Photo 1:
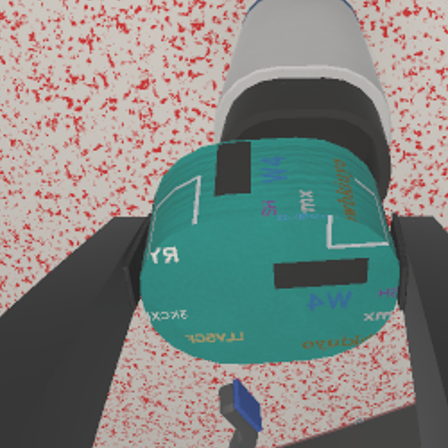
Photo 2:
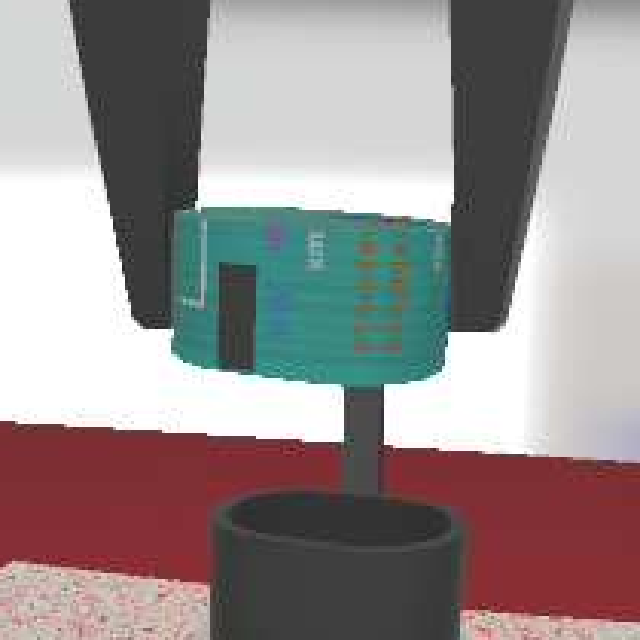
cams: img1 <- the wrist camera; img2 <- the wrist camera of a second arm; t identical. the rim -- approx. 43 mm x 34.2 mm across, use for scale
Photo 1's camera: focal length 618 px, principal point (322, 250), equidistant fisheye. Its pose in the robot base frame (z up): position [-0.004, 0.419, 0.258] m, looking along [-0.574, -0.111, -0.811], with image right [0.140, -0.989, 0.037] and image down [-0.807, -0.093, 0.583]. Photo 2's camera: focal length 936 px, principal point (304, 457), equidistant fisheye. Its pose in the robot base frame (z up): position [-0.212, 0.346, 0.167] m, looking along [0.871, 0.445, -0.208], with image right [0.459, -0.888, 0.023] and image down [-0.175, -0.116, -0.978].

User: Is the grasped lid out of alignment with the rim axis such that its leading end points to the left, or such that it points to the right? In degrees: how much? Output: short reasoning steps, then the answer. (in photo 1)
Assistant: Leading end at (267, 216)
20 mm back along its center line: (270, 285)
If it were straight, that would be at (262, 276)
The difference has a component of 7.5 px to the right
At about 5.58 px/mm, that's 7.5 / 5.58 = 1.3 mm
Its rear end leans asin(1.3 / 20) = 4° that way, so its leading end points to the left
Answer: Left, 4 degrees
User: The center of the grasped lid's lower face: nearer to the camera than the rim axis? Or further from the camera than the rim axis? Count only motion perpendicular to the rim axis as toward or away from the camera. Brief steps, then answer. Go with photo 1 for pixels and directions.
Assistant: Photo 1: leading end at (267, 216), rim at (303, 174)
Photo 2: leading end at (308, 354), rim at (339, 515)
Let g be the gap along the axis, d the offset away from photo 1's camera, and s the offset to the right in photo 1
s ≈ -7.9 mm
In photo 1 it looks 8.4 mm out along the axis: 0.48 g + 0.88 d + 0.05 s = 8.4
In photo 2 it looks 27.0 mm out along the axis: 0.96 g - 0.25 d - 0.09 s = 27.0
Solving: g = 26.3 mm, d = -4.3 mm
Answer: Nearer
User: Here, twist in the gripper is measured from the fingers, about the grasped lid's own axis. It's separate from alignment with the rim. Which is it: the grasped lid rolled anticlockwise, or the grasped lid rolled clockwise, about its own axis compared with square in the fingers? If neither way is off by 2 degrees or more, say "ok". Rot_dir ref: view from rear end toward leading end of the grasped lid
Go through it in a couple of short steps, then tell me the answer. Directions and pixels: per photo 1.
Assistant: Across its leading end, its midline runs from (155, 223) to (378, 210)
Square in the fingers, that would run from (156, 223) to (378, 209)
So it's rolled about 1° clockwise
Answer: ok
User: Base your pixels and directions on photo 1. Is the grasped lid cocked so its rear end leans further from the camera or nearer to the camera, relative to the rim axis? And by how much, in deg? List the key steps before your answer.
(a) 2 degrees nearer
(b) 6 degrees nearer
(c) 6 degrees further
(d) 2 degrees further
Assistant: Leading end at (267, 216)
20 mm back along its center line: (270, 285)
If it were straight, that would be at (262, 276)
The difference has a component of 9.5 px further from the camera
At about 4.37 px/mm, that's 9.5 / 4.37 = 2.2 mm
Its rear end leans asin(2.2 / 20) = 6° that way, so its leading end points nearer to the camera
Answer: c
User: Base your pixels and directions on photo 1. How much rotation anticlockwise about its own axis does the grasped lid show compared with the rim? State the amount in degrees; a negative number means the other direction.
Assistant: 0
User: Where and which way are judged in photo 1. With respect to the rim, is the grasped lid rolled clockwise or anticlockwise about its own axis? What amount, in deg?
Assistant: 0 degrees
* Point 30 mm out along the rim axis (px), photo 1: (305, 245)
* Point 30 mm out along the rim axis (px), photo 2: (344, 335)
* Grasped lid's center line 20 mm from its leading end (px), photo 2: (313, 235)
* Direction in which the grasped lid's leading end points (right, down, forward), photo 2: [-0.04, 0.94, 0.33]
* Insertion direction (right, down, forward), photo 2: [-0.02, 0.98, 0.21]
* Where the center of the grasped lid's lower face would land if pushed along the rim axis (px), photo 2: (304, 504)
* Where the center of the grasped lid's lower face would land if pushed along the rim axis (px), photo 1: (271, 158)
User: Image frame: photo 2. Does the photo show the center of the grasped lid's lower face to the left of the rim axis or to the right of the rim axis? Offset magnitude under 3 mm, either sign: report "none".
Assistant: Left
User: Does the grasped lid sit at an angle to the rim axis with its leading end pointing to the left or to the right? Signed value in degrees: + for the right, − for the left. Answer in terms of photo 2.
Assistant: -1
